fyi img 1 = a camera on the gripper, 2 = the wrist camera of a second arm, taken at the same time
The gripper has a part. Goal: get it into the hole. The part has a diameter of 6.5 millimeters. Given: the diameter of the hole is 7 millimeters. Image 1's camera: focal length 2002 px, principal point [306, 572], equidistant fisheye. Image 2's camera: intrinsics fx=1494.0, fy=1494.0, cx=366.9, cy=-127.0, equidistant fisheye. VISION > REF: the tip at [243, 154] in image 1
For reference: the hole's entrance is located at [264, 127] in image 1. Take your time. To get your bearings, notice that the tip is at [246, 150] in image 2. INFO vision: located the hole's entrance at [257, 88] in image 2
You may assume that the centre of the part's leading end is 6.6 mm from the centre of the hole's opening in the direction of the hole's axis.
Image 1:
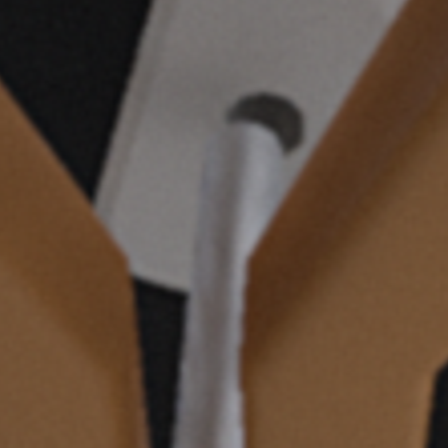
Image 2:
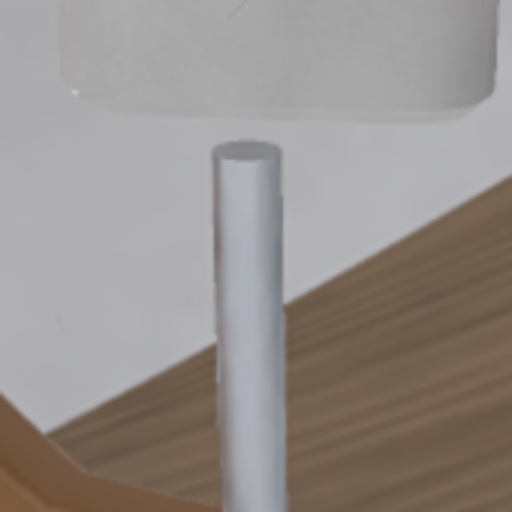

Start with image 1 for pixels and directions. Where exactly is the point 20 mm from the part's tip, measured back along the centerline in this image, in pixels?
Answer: [231, 307]
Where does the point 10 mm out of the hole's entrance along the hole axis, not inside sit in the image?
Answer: [253, 192]
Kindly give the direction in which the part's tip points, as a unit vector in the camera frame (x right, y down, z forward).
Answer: [0.02, -0.74, 0.67]
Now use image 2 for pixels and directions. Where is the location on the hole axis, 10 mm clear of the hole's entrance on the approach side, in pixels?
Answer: [257, 191]
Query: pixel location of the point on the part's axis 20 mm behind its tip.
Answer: [250, 347]
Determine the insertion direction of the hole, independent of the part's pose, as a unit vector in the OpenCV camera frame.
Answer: [0.02, -0.98, -0.18]
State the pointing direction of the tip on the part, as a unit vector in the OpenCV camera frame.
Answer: [0.00, -0.99, -0.11]
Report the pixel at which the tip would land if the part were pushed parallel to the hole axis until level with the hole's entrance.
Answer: [246, 82]
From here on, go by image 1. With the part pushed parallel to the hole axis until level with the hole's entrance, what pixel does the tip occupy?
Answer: [251, 112]
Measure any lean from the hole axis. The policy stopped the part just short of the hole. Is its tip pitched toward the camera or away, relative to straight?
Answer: Its tip is pitched toward the camera.
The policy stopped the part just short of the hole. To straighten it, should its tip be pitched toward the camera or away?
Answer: Its tip should be pitched away from the camera.
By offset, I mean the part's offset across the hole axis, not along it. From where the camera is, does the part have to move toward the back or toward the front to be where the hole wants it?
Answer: back
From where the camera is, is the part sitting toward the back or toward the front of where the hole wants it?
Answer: front
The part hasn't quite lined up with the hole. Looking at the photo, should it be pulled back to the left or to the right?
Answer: It should be pulled back to the right.
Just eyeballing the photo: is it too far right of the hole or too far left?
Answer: It's too far left.
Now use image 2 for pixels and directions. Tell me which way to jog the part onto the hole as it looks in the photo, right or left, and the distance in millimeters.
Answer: Right, 1.0 millimeters
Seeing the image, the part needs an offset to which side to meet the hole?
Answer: The right
